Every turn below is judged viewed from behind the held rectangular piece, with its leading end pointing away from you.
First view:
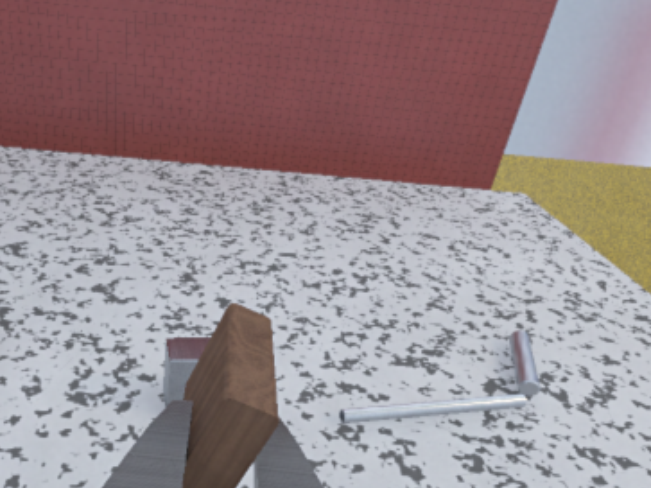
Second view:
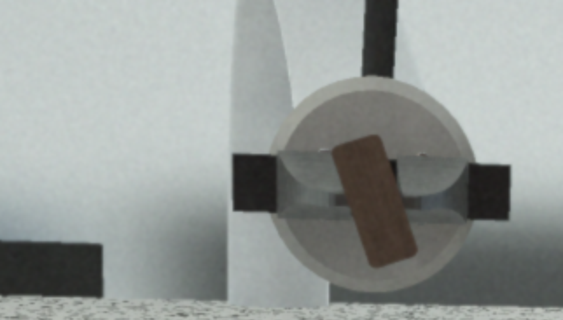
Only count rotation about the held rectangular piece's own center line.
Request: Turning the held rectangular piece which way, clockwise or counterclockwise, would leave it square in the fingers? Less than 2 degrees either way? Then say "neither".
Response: counterclockwise
